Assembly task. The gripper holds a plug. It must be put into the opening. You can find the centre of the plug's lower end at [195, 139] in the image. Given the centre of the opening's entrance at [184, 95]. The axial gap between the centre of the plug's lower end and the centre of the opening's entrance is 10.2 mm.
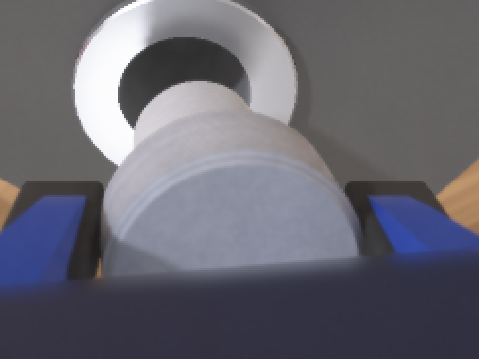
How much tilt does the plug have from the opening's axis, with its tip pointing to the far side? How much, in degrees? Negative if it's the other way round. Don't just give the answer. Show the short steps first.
Tip at [195, 139]
20 mm back along its center line: [221, 225]
If it were straight, that would be at [199, 254]
The difference has a component of 25.8 px to the near side
At about 7.23 px/mm, that's 25.8 / 7.23 = 3.6 mm
Its back end leans asin(3.6 / 20) = 10° that way, so its tip points to the far side
Final answer: 10

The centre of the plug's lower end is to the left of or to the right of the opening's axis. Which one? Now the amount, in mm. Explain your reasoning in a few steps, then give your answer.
Tip at [195, 139], opening at [184, 95]
Gap along the axis ≈ 10.2 mm
Pushed straight in, it lands at [194, 96]
Its miss has a component of 9.8 px right
Scale that way ≈ 6.95 px/mm
Offset = 9.8 / 6.95 = 1.4 mm
Final answer: 1.4 mm right

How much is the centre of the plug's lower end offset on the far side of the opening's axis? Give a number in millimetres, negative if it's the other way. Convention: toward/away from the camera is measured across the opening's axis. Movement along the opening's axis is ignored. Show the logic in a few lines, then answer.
Tip at [195, 139], opening at [184, 95]
Gap along the axis ≈ 10.2 mm
Pushed straight in, it lands at [194, 96]
Its miss has a component of 1.0 px to the far side
Scale that way ≈ 5.88 px/mm
Offset = 1.0 / 5.88 = 0.2 mm
Final answer: 0.2

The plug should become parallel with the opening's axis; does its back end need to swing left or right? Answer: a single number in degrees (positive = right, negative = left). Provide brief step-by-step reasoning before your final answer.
Tip at [195, 139]
20 mm back along its center line: [221, 225]
If it were straight, that would be at [199, 254]
The difference has a component of 22.3 px right
At about 9.4 px/mm, that's 22.3 / 9.4 = 2.4 mm
Its back end leans asin(2.4 / 20) = 7° that way, so its tip points left
Final answer: -7
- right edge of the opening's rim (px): [251, 94]
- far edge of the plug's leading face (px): [198, 196]
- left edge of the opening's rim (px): [118, 96]
